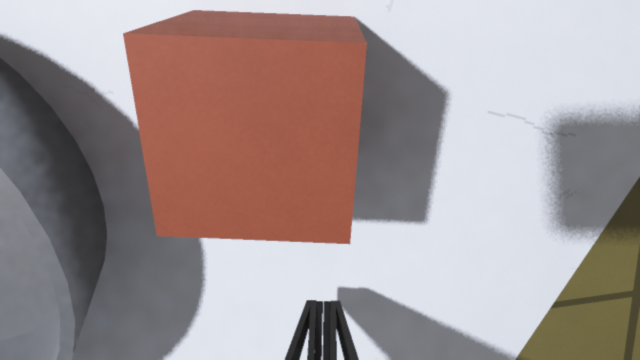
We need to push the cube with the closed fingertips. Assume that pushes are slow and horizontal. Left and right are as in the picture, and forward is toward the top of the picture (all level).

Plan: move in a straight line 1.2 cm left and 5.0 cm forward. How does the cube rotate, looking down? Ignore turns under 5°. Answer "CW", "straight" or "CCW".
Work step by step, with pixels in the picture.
The push goes from (323, 308) to (275, 152).
In the picture, it goes mostly up.
The center of mass is at (264, 116). Projected to the push's height, it's at (267, 110).
The push's line passes through the center of mass.
Pushing up, through the center of mass, slides it with almost no turn.
Answer: straight

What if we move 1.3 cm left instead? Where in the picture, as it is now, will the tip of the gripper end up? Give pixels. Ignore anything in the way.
(278, 308)

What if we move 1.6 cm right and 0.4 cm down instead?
(376, 301)

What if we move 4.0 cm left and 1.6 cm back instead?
(196, 346)
